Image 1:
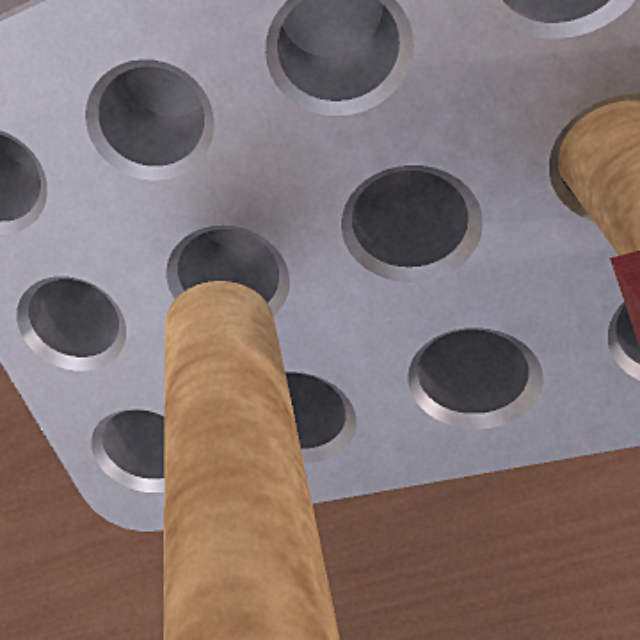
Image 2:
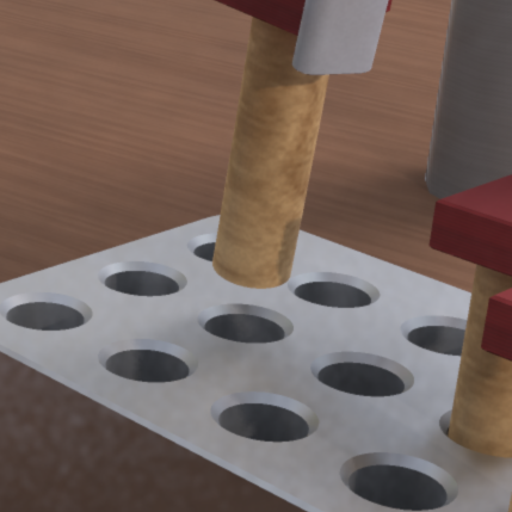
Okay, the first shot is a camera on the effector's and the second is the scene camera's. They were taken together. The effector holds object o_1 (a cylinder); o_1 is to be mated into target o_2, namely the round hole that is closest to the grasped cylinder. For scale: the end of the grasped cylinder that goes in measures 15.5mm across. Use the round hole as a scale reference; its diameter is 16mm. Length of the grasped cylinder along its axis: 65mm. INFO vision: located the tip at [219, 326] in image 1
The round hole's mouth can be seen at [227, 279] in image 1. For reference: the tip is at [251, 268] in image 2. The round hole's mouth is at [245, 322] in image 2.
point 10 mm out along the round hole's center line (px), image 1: [221, 318]
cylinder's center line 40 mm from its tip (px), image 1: [247, 607]
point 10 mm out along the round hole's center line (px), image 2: [250, 277]
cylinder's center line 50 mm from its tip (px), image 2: [292, 35]
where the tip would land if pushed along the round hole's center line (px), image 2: [245, 322]
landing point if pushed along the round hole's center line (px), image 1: [226, 278]
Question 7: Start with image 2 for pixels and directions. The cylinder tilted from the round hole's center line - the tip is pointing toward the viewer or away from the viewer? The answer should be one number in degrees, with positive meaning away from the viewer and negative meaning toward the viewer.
8
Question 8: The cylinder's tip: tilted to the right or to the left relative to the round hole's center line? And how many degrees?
left, 3°
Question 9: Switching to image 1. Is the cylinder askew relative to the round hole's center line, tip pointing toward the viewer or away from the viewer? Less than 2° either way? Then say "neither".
neither
